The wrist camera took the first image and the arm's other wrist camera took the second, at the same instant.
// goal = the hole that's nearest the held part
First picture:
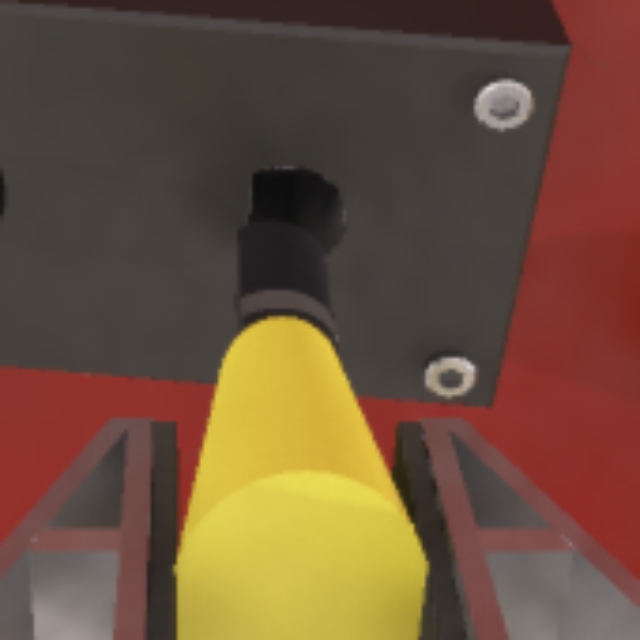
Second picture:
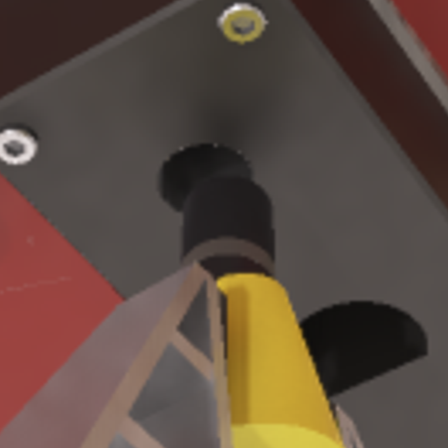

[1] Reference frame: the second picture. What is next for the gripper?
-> Swing the held part's back end 3 degrees away from the viewer, pivoting on its tip. Turn it 3 degrees clockwise, as seen from its back end. Shift the held part 2.6 mm to the left. Then slide it straight in.
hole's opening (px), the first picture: [285, 218]
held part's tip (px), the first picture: [269, 265]
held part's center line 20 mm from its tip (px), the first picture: [282, 420]
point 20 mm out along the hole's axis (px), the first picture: [288, 361]
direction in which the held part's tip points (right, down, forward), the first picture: [0.00, -0.45, 0.89]
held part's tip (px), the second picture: [228, 209]
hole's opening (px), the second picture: [206, 181]
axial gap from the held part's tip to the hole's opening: 4.6 mm
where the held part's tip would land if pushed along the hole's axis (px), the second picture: [227, 181]
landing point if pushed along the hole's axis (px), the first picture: [268, 235]
